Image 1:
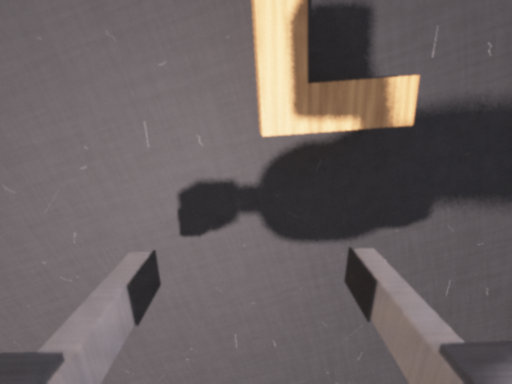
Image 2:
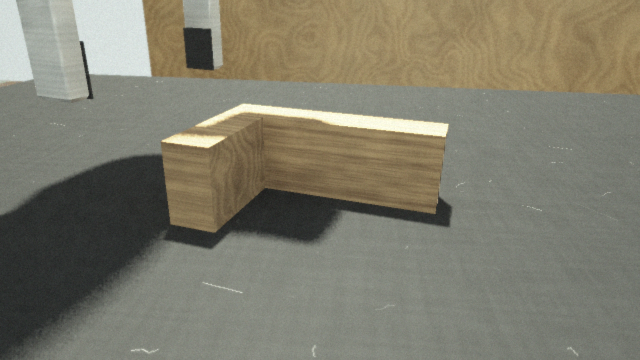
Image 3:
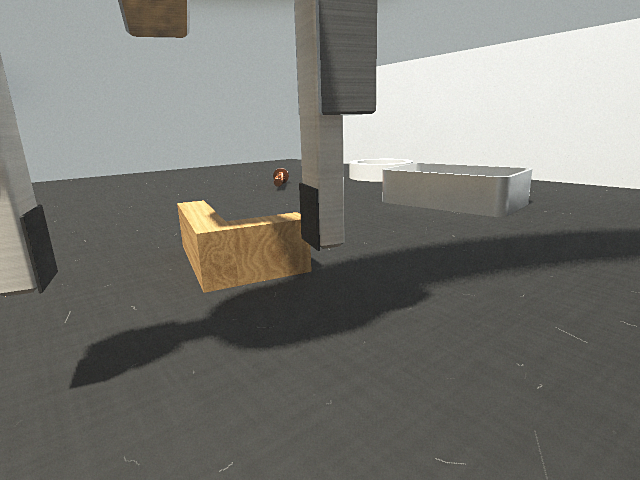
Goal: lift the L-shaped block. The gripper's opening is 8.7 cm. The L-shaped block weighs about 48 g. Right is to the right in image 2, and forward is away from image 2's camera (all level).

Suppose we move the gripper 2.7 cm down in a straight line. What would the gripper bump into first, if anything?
Nothing
